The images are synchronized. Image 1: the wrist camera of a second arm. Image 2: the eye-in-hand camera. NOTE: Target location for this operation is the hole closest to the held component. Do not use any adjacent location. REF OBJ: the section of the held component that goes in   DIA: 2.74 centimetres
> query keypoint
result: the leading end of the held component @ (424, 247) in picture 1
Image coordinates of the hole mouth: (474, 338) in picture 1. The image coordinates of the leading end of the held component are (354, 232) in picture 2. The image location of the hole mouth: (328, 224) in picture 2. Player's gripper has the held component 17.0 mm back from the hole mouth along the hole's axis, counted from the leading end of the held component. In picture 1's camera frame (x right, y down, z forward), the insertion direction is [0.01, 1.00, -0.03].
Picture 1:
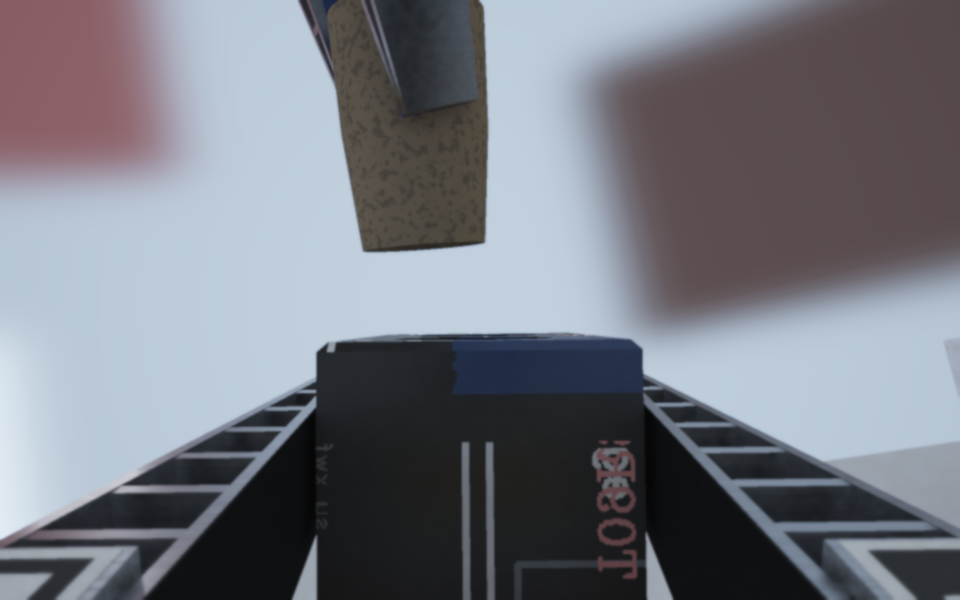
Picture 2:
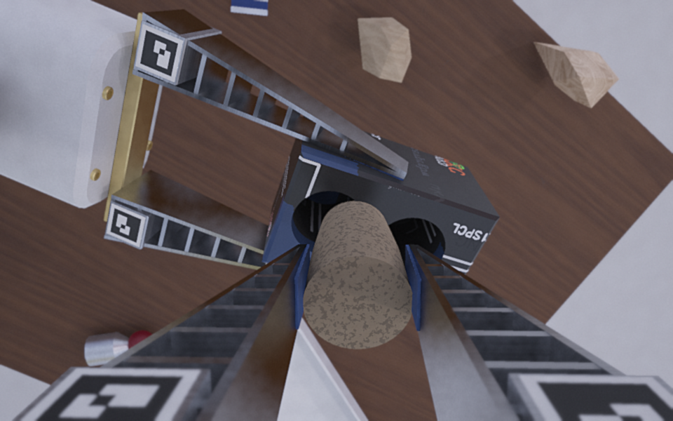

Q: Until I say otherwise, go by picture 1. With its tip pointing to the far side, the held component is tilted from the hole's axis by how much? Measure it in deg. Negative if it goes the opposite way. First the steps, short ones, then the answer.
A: If it were straight, the held component would be seen about 96° from end-on
It's seen about 93° from end-on
Its tail end leans 96 - 93 = 3° to the near side, so its tip points to the far side
Final answer: 3
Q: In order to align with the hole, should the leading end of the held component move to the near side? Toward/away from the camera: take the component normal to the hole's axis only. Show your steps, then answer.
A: Picture 1: tip at (424, 247), hole at (474, 338)
Picture 2: tip at (354, 232), hole at (328, 224)
Let g be the gap along the axis, d the offset away from picture 1's camera, and s the offset to the right in picture 1
s ≈ -9.0 mm
In picture 1 it looks 17.2 mm out along the axis: 1.0 g + 0.02 d = 17.2
In picture 2 it looks 8.7 mm across the axis (right is positive): 0.95 d - 0.32 s = 8.7
Solving: g = 17.1 mm, d = 6.1 mm
Final answer: Yes
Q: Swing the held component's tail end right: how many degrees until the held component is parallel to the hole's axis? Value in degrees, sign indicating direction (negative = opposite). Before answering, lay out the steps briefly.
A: Tip at (424, 247)
20 mm back along its center line: (416, 140)
If it were straight, that would be at (423, 141)
The difference has a component of 7.3 px left
At about 5.33 px/mm, that's 7.3 / 5.33 = 1.4 mm
Its tail end leans asin(1.4 / 20) = 4° that way, so its tip points right
Final answer: 4
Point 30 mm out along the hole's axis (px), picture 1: (472, 171)
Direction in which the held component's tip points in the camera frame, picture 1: [0.08, 1.00, 0.03]
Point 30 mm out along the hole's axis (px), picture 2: (329, 270)
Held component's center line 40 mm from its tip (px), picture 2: (357, 298)
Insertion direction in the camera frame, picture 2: [-0.03, -0.48, 0.88]
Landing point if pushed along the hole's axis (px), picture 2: (351, 208)
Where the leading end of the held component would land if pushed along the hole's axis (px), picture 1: (425, 338)
